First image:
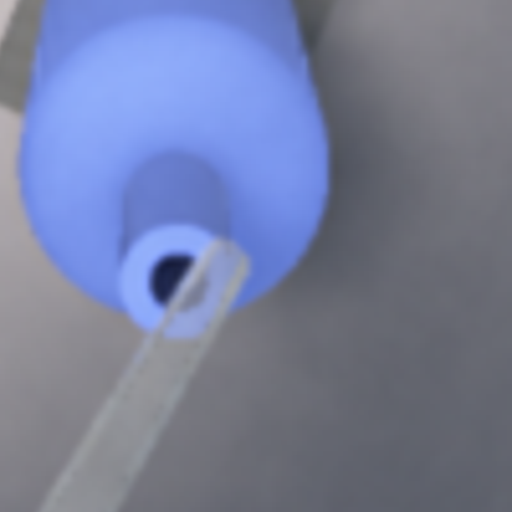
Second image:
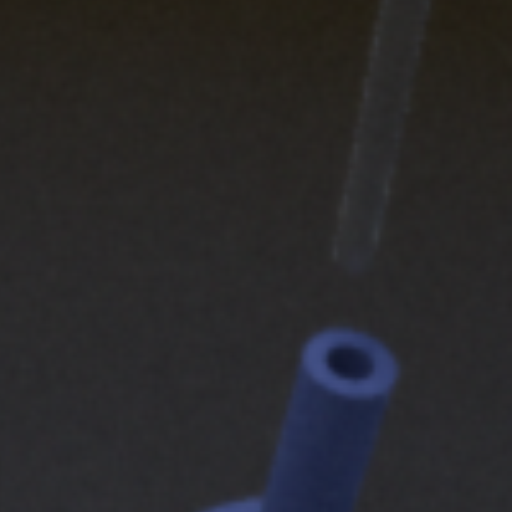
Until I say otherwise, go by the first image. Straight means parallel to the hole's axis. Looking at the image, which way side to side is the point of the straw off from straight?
Right
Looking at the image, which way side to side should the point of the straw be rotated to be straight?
Left
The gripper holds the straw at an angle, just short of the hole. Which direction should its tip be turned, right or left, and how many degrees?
Left, 11 degrees
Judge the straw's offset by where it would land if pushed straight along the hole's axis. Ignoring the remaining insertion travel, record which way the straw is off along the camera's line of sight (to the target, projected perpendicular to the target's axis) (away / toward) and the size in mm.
Toward, 4.6 mm
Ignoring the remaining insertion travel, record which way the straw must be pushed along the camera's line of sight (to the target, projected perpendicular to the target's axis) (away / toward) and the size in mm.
Away, 4.6 mm
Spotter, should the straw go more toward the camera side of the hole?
No
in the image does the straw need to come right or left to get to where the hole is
left
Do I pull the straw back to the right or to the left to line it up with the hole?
left
